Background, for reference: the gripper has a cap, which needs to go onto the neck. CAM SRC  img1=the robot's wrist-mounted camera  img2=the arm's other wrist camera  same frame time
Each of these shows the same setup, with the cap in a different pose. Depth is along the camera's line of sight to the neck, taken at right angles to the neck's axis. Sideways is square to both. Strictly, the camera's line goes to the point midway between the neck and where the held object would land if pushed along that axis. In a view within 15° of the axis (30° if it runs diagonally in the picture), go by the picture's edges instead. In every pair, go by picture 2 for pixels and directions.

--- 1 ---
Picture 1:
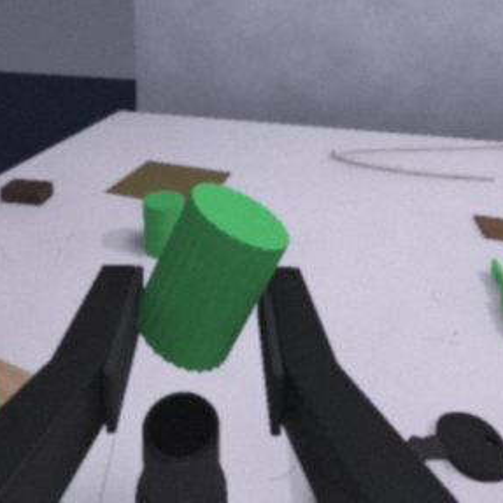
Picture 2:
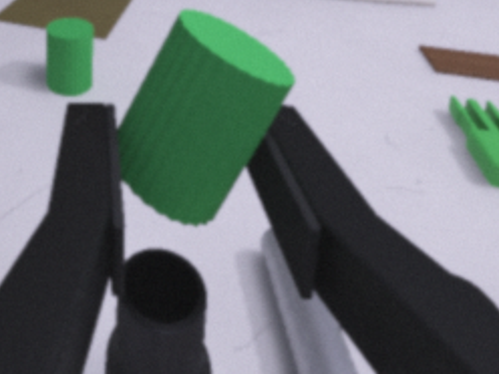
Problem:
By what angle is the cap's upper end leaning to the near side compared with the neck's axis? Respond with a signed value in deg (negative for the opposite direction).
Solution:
-6
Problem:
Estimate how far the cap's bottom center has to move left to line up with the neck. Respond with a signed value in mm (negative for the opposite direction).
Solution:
-0.7
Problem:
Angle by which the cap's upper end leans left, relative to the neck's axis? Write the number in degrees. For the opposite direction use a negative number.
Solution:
-24
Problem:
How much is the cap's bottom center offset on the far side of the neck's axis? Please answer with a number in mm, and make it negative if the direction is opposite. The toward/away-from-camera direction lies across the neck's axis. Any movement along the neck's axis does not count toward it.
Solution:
4.9
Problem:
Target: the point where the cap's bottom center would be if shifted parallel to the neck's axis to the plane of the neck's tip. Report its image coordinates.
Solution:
[158, 263]
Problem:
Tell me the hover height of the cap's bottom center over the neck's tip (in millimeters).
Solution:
22.2

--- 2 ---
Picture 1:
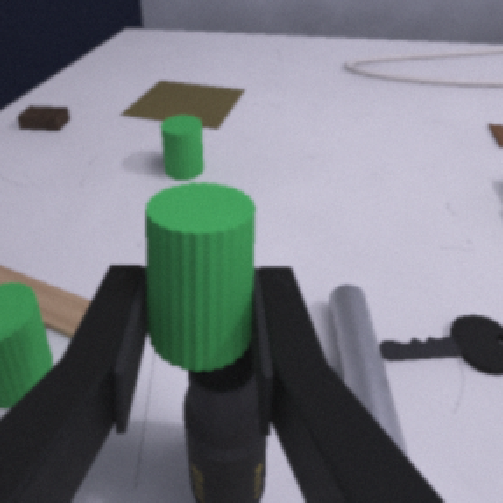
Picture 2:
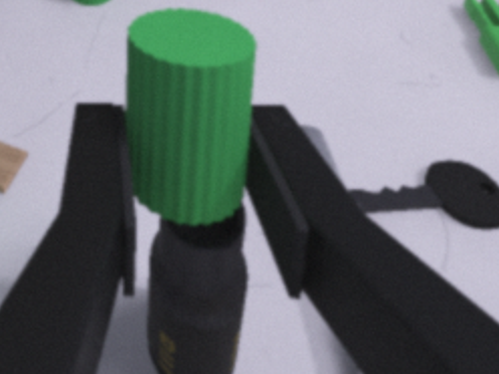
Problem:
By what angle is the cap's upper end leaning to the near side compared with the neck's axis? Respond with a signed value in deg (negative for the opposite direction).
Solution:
-12
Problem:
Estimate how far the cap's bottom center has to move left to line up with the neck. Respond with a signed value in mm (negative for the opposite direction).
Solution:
-4.5
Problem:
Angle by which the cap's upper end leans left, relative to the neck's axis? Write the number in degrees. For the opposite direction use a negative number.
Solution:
1
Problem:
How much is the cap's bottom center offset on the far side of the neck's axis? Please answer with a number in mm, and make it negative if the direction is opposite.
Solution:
-2.4
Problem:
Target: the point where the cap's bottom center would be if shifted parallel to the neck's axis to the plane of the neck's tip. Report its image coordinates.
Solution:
[180, 212]
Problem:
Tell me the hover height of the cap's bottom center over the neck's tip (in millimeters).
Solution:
11.4

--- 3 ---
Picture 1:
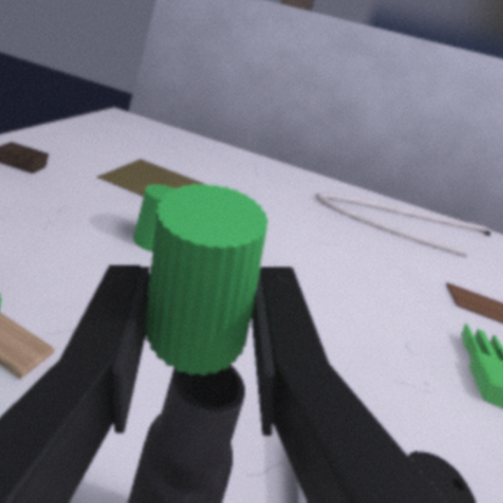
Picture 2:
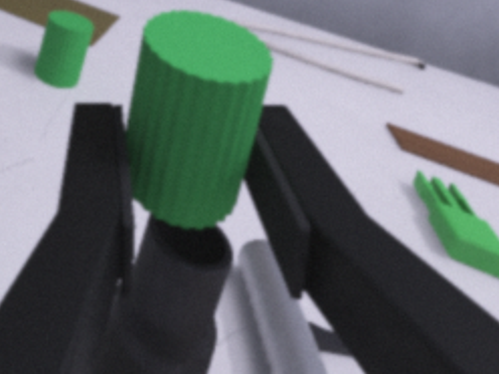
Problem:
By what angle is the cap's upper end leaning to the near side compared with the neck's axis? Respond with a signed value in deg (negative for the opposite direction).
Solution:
11
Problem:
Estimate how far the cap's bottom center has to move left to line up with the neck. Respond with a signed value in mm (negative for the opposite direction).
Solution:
-6.0
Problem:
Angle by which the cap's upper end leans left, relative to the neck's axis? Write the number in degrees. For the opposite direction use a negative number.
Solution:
4
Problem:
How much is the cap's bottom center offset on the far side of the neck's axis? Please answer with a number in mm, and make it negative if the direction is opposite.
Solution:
-2.7
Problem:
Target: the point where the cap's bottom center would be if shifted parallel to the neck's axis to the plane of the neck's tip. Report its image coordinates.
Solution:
[161, 227]
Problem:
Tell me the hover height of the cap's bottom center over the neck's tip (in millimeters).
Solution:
12.4

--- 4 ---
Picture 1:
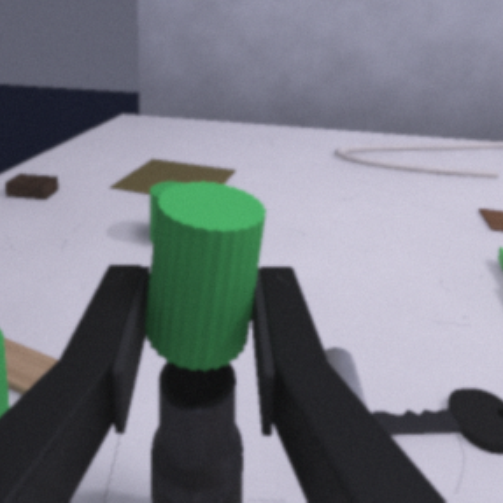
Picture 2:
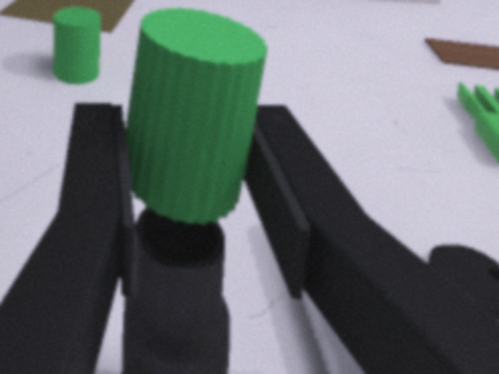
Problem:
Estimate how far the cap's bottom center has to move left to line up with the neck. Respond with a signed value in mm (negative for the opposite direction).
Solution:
-0.7
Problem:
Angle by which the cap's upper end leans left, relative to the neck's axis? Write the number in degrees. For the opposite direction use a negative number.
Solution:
-6
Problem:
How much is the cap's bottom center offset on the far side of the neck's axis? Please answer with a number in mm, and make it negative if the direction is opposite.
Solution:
1.8
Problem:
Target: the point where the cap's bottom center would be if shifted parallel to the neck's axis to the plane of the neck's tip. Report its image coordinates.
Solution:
[176, 223]
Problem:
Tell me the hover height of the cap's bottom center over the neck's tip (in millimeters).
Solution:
11.1
